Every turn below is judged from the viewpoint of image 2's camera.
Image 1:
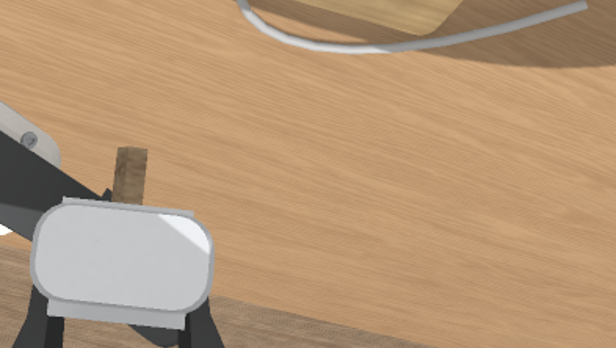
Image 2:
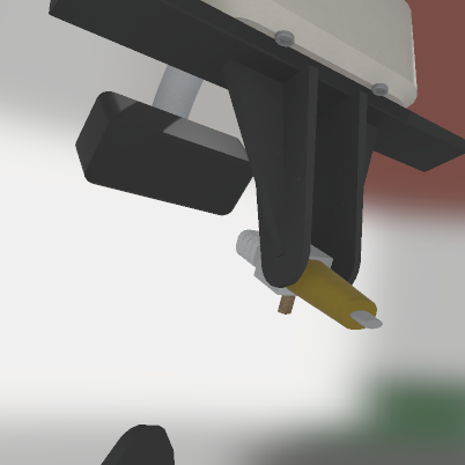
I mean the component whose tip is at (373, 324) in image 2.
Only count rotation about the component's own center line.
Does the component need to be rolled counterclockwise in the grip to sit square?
no
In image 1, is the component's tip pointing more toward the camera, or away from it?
away
